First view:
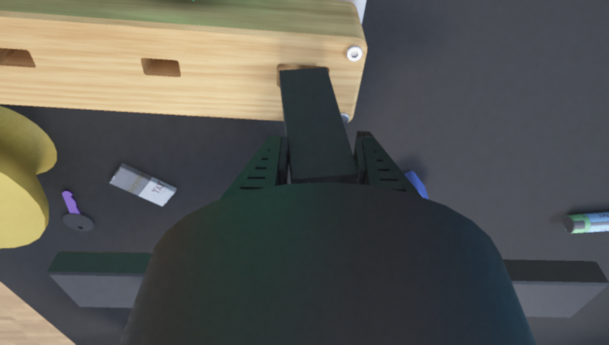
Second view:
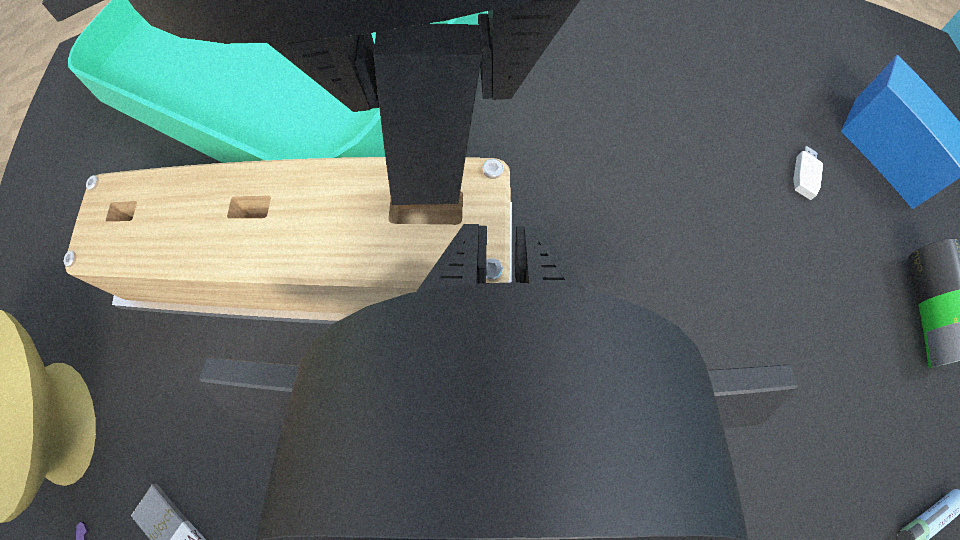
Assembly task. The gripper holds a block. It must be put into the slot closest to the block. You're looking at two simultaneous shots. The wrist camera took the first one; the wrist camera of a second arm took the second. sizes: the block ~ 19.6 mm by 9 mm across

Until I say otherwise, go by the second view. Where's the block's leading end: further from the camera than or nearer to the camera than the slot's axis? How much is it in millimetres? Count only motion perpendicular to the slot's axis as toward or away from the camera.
2.5 mm further
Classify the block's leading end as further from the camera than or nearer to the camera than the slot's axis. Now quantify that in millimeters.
2.5 mm further
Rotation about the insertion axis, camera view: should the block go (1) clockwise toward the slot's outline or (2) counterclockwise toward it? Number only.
1
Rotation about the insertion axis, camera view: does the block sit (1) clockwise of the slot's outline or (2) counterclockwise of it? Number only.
2
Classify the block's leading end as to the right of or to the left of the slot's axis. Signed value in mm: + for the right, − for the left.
0.7
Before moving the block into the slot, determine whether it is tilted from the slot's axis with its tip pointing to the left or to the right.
Left
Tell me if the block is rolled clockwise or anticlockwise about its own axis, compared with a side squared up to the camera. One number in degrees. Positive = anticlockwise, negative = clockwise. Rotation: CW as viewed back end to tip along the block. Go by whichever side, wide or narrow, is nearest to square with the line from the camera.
1
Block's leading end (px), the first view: (303, 78)
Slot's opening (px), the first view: (302, 77)
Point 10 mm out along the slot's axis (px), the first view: (302, 90)
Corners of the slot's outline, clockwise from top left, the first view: (277, 63), (330, 66), (326, 90), (276, 87)
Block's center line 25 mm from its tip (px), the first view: (310, 114)
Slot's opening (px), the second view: (425, 206)
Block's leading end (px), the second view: (424, 191)
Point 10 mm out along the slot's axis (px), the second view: (422, 191)
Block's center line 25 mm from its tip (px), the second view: (425, 144)
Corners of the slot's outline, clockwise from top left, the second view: (391, 189), (463, 190), (461, 224), (387, 223)
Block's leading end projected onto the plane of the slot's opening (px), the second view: (426, 198)
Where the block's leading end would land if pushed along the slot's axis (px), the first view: (303, 71)
